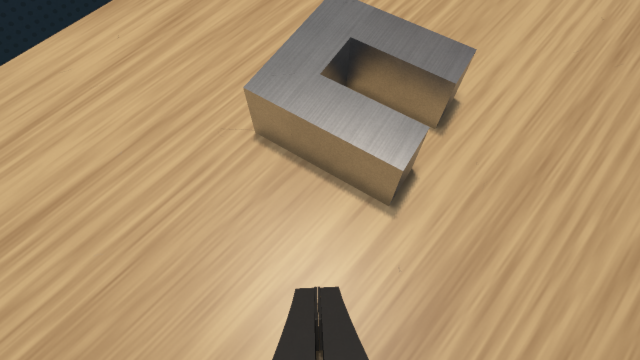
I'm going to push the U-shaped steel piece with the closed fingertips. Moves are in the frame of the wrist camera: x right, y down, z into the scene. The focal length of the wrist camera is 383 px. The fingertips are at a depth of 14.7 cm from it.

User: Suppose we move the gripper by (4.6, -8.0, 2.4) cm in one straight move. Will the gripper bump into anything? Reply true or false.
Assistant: true

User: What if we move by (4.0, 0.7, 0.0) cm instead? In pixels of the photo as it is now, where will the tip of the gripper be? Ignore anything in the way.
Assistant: (421, 318)

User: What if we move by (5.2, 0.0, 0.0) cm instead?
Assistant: (453, 301)

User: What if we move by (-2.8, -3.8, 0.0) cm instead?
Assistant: (244, 201)
